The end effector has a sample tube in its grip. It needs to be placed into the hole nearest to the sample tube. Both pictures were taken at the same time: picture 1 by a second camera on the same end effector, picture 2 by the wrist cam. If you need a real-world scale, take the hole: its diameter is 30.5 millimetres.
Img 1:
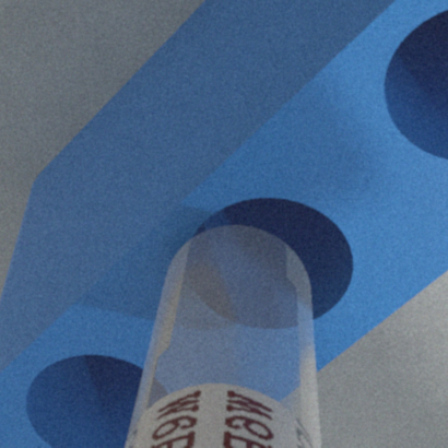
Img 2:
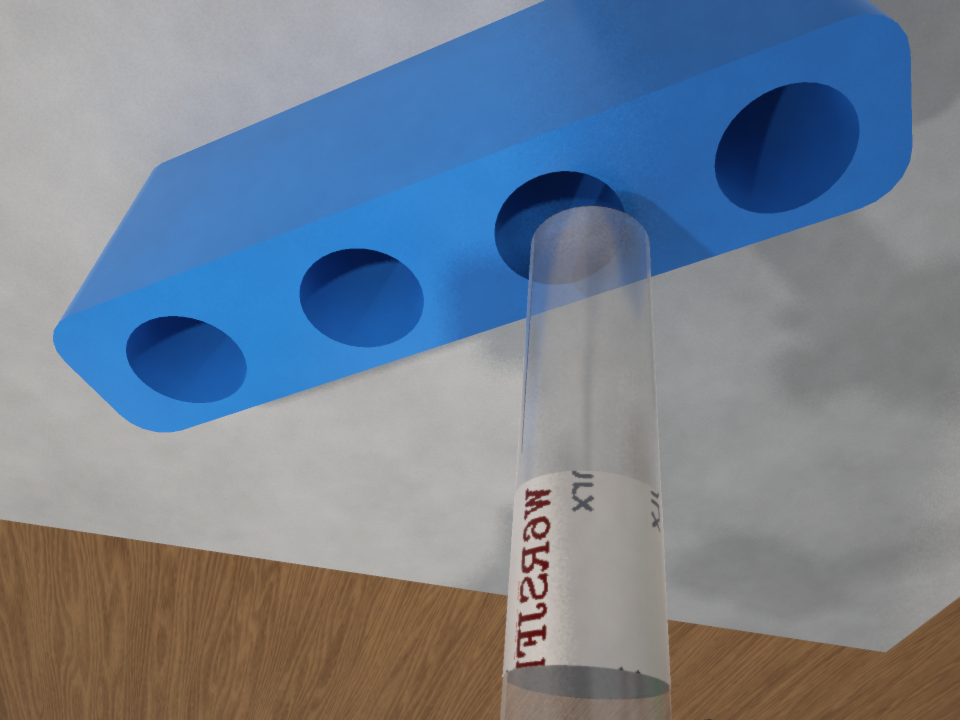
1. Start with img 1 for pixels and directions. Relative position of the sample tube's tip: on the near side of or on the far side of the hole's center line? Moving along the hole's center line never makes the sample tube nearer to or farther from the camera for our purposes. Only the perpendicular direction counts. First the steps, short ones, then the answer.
Img 1: tip at (237, 292), hole at (269, 265)
Img 2: tip at (589, 244), hole at (560, 231)
Let g be the gap along the axis, d the offset away from img 1's camera, and s the offset to the right in img 1
s ≈ -5.8 mm
In img 1 it looks 4.9 mm out along the axis: 0.62 g + 0.79 d + 0.02 s = 4.9
In img 2 it looks 4.4 mm out along the axis: 0.54 g - 0.64 d - 0.55 s = 4.4
Solving: g = 5.1 mm, d = 2.4 mm
=> Far side
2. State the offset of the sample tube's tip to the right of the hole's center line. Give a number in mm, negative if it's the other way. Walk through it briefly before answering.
Tip at (237, 292), hole at (269, 265)
Gap along the axis ≈ 5.1 mm
Pushed straight in, it lands at (237, 274)
Its miss has a component of 31.6 px left
Scale that way ≈ 5.44 px/mm
Offset = 31.6 / 5.44 = 5.8 mm
=> -5.8
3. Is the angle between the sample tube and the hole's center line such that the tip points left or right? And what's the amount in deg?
1 degree right
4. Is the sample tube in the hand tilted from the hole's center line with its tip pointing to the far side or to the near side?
Far side
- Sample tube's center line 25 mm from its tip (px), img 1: (232, 352)
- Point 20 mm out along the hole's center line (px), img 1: (270, 339)
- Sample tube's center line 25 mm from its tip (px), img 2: (588, 334)
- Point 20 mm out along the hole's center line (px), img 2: (570, 281)
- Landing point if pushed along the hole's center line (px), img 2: (586, 232)
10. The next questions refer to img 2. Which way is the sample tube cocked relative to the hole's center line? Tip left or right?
Right
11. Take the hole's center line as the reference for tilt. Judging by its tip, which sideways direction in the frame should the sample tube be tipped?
Left
